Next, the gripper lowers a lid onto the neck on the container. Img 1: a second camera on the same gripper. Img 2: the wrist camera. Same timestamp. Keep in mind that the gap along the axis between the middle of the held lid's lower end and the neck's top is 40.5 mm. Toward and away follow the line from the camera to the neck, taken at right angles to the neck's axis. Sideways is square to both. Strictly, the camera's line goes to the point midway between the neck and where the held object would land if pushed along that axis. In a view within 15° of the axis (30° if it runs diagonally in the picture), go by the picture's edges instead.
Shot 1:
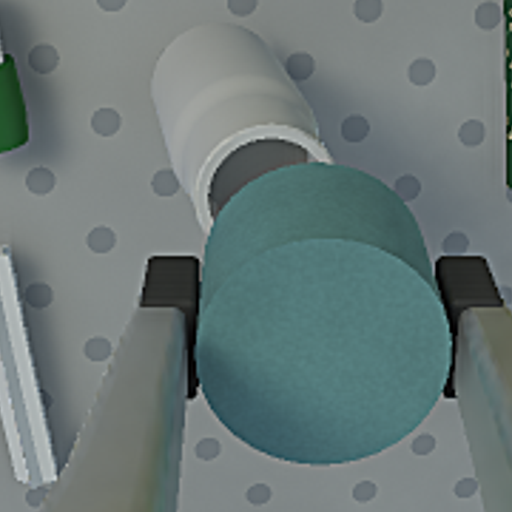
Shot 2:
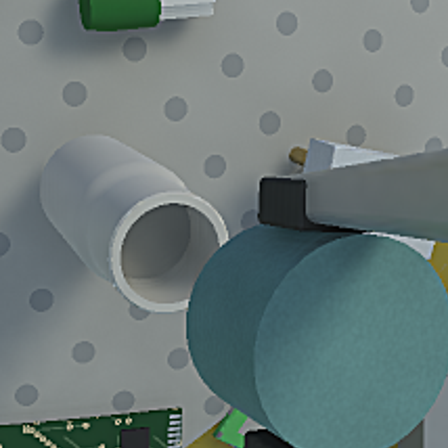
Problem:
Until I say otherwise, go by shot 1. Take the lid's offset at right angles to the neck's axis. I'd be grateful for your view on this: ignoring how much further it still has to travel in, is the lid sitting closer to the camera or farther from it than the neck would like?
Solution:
closer
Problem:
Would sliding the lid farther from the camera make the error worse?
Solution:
No
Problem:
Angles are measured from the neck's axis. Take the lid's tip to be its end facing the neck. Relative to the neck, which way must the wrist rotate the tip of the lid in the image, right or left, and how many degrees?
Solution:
Left, 8 degrees
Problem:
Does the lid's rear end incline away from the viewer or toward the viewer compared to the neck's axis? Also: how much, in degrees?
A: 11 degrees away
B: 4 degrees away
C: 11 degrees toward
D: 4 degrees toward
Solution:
D
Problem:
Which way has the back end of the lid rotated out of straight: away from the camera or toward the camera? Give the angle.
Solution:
Toward the camera, 4°
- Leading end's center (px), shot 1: [314, 267]
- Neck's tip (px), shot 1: [268, 195]
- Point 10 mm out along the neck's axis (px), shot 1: [278, 217]
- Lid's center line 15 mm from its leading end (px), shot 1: [319, 314]
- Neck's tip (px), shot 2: [170, 254]
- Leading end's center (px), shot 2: [277, 318]
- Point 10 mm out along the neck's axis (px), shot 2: [187, 268]
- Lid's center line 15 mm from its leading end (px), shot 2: [320, 335]
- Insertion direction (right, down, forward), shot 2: [-0.24, -0.12, 0.96]
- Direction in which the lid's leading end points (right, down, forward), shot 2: [-0.25, 0.03, 0.97]
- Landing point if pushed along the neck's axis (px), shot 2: [194, 253]
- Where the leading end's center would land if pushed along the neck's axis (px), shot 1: [267, 168]
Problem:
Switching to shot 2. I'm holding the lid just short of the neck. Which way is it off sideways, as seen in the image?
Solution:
Right.
